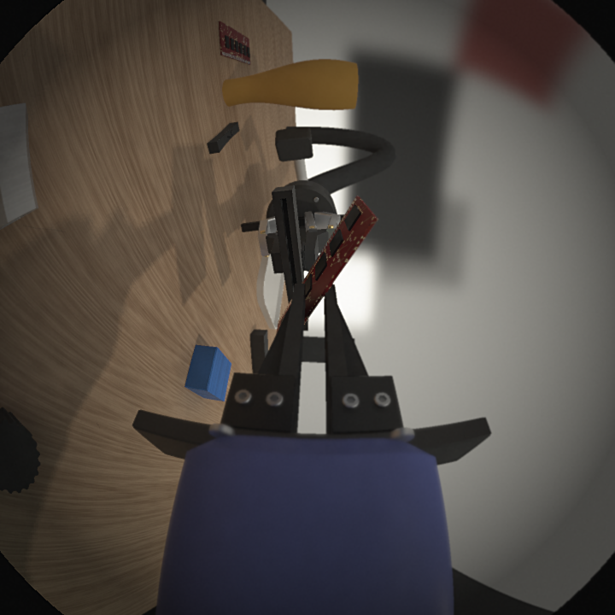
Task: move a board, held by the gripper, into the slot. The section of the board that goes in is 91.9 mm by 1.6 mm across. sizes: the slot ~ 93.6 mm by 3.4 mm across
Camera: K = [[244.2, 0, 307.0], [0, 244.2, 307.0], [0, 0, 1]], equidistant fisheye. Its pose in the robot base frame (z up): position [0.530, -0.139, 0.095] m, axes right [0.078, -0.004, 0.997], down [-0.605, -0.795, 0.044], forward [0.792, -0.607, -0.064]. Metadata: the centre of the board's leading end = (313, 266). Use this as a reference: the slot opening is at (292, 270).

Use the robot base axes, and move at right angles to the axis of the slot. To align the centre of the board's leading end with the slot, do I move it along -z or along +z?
-z
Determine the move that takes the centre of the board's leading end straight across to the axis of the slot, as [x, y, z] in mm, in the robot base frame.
[-0.6, -11.7, -13.4]
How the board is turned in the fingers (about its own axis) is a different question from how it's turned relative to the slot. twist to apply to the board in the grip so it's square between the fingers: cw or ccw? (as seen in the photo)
ccw
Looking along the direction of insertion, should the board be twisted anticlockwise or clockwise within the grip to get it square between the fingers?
anticlockwise
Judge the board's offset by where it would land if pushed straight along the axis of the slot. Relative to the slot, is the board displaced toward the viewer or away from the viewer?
Toward the viewer
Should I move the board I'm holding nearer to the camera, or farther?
I should move it farther.
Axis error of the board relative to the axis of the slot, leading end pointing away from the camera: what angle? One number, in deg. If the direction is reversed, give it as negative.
0
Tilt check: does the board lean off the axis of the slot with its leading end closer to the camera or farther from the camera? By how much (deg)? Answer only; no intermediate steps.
0 deg
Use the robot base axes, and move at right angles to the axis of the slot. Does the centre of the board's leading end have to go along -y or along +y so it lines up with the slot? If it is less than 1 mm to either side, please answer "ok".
-y
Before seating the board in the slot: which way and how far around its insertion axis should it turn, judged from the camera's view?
counterclockwise 33°
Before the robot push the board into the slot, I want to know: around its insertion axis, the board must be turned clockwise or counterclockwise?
Counterclockwise
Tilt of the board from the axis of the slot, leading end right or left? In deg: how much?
1 deg left
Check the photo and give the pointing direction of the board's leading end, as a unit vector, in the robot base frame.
[1.00, 0.00, -0.06]
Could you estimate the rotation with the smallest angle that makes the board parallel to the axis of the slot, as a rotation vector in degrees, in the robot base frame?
[0, -1, 0]
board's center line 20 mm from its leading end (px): (313, 285)
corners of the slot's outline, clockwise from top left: (280, 200), (286, 199), (302, 324), (297, 324)
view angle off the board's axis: 28 deg
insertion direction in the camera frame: [0.03, -0.61, 0.79]
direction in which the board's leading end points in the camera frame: [0.02, -0.61, 0.80]
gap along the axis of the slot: 17.1 mm
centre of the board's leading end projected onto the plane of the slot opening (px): (313, 253)
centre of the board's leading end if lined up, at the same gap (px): (290, 284)
